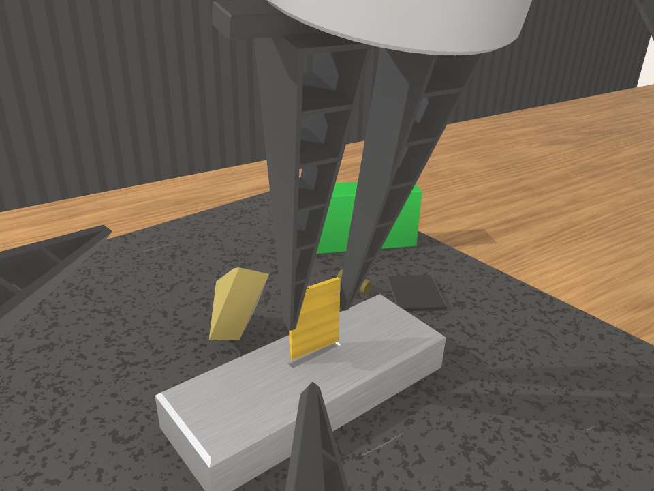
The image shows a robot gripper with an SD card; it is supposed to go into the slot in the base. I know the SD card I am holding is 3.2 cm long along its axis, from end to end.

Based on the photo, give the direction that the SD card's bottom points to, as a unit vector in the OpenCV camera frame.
[-0.01, 0.89, 0.45]

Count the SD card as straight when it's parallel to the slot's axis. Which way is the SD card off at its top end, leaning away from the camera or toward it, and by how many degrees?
Away from the camera, 2°

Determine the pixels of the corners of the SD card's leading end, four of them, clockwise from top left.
(289, 357), (336, 339), (338, 341), (292, 360)

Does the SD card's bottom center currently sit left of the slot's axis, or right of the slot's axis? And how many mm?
0 mm

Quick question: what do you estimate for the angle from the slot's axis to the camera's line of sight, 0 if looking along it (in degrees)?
51°

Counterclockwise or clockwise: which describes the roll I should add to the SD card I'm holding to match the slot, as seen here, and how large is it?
Counterclockwise, 4°.

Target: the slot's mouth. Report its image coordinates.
(314, 353)

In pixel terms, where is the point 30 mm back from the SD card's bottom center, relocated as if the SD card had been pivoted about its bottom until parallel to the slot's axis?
(315, 291)

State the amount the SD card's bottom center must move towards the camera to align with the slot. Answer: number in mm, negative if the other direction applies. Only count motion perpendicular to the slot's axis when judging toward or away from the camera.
0

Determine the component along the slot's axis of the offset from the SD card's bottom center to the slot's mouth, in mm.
2 mm

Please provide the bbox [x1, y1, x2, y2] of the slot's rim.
[288, 341, 338, 366]

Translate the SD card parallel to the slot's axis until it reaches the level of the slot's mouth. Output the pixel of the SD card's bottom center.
(314, 353)

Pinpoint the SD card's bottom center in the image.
(314, 349)
